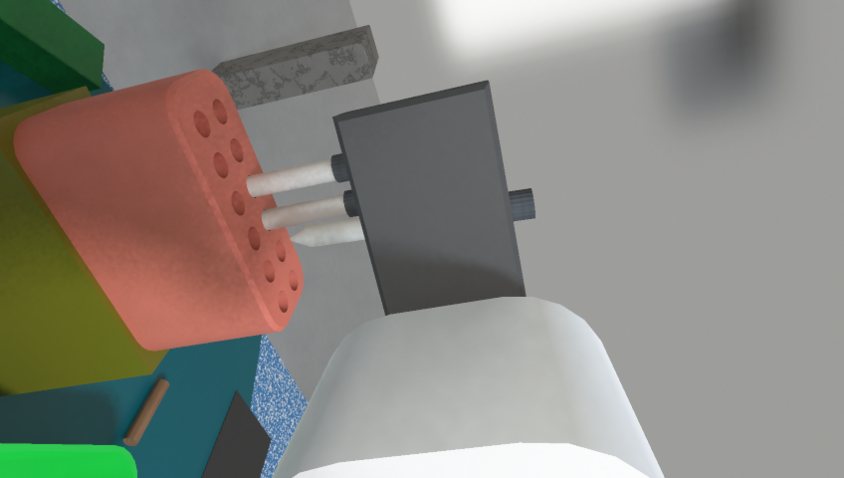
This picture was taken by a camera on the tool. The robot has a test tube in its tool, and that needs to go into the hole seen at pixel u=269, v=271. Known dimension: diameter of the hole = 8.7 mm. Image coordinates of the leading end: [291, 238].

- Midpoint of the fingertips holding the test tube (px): [482, 207]
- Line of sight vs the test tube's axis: 67°
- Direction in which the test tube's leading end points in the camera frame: [-0.98, 0.14, 0.15]
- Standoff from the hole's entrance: 14 mm
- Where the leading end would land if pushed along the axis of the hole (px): [255, 245]
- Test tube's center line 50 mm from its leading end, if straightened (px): [427, 213]
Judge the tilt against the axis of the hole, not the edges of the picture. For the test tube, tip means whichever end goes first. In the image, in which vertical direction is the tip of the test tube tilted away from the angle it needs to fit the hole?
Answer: Up
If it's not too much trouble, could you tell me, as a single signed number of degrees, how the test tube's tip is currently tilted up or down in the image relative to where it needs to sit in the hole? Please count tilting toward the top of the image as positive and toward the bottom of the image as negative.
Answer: +2°
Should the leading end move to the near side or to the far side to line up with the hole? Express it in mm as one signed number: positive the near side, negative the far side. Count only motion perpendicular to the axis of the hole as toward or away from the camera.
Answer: -7
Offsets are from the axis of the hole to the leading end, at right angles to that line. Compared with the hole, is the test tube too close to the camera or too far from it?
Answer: Too close
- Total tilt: 2°
